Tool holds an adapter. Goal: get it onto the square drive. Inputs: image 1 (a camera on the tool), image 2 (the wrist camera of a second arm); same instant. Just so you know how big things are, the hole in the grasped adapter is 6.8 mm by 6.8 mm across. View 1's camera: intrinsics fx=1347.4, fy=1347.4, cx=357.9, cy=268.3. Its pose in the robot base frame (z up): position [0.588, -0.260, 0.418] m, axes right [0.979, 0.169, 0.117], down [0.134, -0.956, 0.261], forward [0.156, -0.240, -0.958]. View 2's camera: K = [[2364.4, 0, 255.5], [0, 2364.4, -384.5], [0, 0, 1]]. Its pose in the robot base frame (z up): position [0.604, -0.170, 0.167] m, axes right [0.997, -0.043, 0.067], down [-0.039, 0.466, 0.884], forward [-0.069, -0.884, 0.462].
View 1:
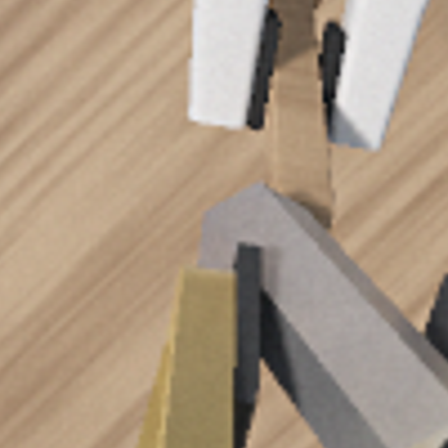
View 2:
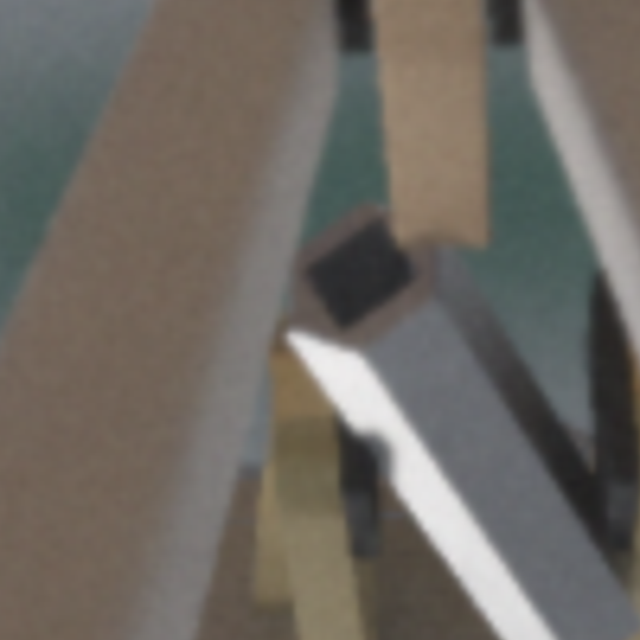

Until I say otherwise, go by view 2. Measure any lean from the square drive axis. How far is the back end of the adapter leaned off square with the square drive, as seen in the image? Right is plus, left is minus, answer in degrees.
19°
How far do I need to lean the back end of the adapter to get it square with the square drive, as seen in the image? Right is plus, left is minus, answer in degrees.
-19°
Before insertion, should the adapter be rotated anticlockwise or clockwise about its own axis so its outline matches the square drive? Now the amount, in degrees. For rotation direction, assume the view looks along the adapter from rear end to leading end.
28° anticlockwise
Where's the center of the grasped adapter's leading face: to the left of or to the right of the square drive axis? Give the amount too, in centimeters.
0.58 cm left
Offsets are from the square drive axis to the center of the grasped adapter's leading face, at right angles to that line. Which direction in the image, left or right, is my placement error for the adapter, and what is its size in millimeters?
Left, 5.8 mm
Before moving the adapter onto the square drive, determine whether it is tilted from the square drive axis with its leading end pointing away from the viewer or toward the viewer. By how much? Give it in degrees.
9° away
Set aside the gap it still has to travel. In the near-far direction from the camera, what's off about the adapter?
It's too near the camera.
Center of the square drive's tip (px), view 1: (300, 227)
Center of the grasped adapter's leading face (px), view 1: (250, 237)
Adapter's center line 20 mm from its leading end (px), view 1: (326, 330)
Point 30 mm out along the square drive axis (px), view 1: (311, 403)
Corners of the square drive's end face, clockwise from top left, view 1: (277, 198), (335, 207), (323, 256), (266, 247)
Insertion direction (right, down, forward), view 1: [-0.07, -0.55, 0.83]
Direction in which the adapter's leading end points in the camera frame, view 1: [-0.41, -0.44, 0.80]
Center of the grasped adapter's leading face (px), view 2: (361, 274)
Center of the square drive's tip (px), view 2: (441, 203)
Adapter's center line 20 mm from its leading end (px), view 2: (464, 431)
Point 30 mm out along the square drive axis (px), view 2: (453, 405)
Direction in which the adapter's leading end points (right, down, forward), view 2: [-0.41, -0.73, -0.55]
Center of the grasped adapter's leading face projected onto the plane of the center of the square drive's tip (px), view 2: (356, 229)
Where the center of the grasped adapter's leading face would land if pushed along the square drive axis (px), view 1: (250, 206)
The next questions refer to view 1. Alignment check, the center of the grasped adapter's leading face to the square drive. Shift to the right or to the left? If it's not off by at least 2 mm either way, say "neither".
Right
